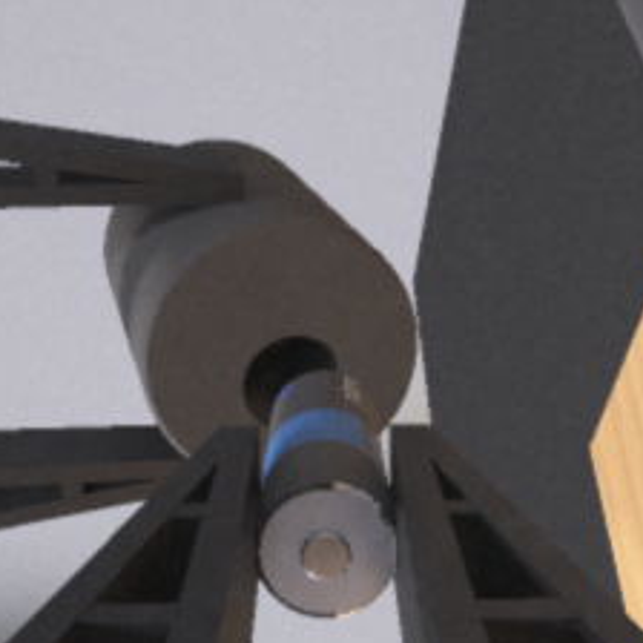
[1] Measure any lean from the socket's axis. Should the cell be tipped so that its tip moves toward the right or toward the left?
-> Its tip should move toward the left.
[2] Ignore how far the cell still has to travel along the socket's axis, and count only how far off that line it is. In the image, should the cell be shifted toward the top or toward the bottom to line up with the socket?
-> Toward the bottom
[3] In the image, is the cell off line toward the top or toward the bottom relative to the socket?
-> Toward the top
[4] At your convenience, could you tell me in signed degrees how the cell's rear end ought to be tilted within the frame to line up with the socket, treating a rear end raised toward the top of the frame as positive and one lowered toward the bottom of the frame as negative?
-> -8°
